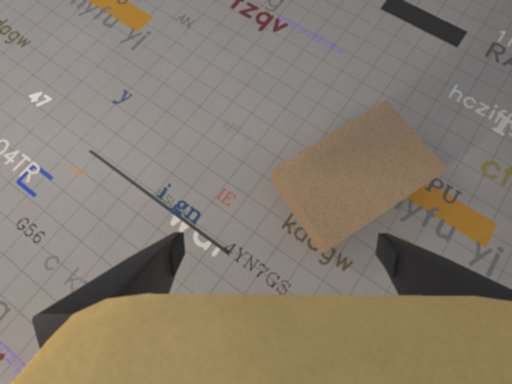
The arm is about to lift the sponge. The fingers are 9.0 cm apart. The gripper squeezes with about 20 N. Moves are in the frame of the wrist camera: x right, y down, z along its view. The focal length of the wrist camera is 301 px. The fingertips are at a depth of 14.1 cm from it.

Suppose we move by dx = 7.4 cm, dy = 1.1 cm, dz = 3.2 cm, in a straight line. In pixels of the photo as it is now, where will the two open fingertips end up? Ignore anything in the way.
(325, 252) and (483, 253)

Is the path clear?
Yes.

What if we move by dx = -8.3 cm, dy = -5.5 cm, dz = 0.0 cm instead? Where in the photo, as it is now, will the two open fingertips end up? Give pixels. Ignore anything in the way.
(8, 126) and (199, 126)
